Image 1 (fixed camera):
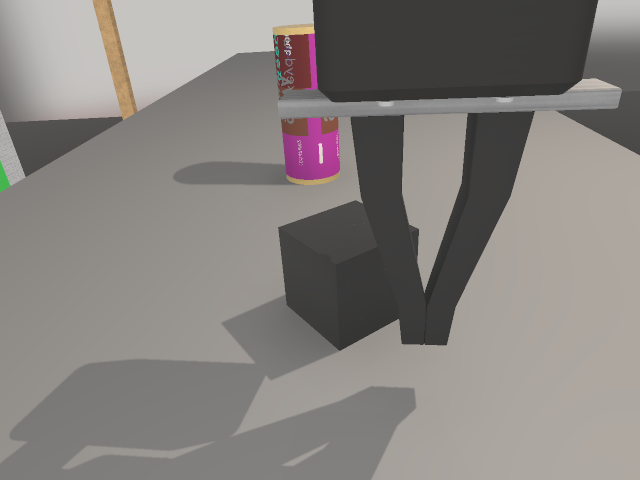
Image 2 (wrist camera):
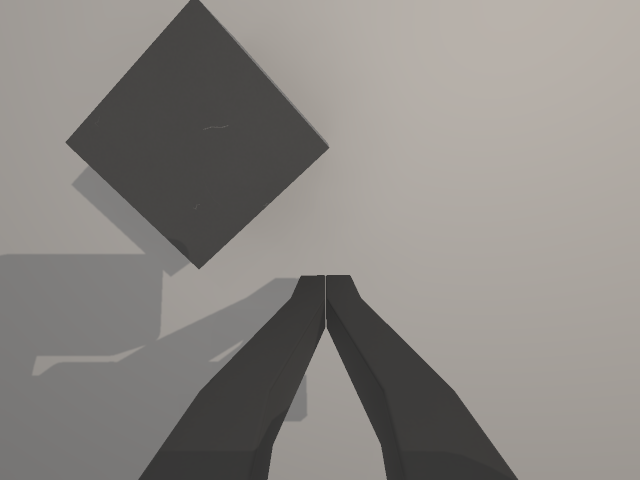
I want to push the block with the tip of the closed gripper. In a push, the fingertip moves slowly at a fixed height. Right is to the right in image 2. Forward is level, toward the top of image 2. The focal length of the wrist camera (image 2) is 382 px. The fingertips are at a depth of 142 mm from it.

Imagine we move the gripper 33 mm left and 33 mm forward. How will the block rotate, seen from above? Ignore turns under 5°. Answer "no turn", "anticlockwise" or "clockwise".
clockwise

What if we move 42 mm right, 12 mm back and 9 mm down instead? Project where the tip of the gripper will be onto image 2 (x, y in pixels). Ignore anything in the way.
(431, 307)

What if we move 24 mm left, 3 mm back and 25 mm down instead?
(270, 273)

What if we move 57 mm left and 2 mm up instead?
(170, 290)

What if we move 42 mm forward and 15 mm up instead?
(326, 178)

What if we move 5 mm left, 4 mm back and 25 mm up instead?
(309, 331)

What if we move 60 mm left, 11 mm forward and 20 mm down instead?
(181, 243)

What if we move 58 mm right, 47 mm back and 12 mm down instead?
(459, 379)
